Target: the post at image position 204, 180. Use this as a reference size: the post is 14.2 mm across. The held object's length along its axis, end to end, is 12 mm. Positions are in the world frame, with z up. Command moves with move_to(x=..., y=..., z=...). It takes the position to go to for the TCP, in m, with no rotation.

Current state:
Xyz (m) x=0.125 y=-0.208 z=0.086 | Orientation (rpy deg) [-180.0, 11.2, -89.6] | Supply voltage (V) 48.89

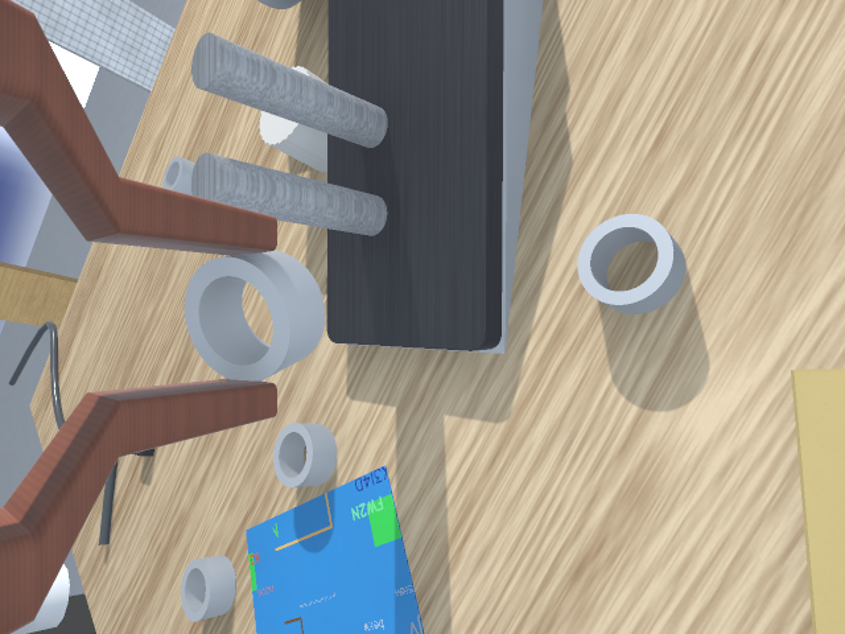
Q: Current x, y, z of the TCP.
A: x=0.125 y=-0.208 z=0.086
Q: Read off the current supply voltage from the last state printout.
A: 48.89 V
